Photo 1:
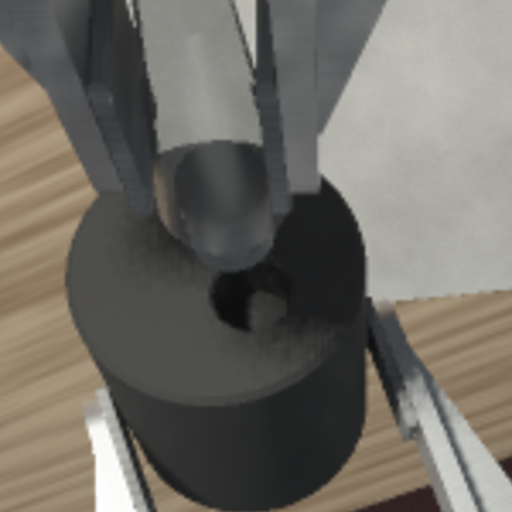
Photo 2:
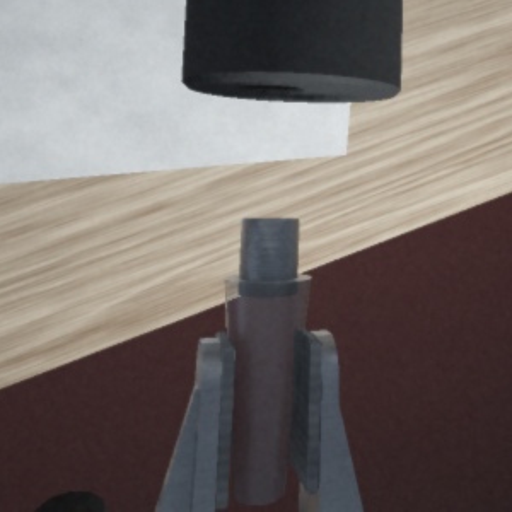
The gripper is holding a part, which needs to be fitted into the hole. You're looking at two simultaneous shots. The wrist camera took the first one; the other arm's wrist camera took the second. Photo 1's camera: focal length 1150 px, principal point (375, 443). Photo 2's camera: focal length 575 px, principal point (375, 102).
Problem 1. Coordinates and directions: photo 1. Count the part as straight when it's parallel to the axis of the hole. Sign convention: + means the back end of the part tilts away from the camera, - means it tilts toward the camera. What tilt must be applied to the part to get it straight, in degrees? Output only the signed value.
+5

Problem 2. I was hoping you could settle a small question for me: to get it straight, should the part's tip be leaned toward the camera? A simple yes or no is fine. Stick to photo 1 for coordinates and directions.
Yes

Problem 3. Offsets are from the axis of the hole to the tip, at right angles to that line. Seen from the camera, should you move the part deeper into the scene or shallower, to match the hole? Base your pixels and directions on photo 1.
Deeper
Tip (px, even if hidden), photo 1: (232, 233)
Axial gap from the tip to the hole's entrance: 27 mm
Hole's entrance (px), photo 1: (251, 293)
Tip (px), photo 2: (271, 218)
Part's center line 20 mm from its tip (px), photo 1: (216, 159)
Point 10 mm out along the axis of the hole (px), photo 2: (270, 134)
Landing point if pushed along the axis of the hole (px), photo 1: (251, 322)
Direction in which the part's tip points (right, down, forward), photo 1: [-0.02, 0.27, 0.96]
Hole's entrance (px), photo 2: (272, 89)
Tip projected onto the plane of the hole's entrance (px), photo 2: (276, 86)
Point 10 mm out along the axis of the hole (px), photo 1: (245, 262)
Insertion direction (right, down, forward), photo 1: [-0.01, 0.35, 0.94]
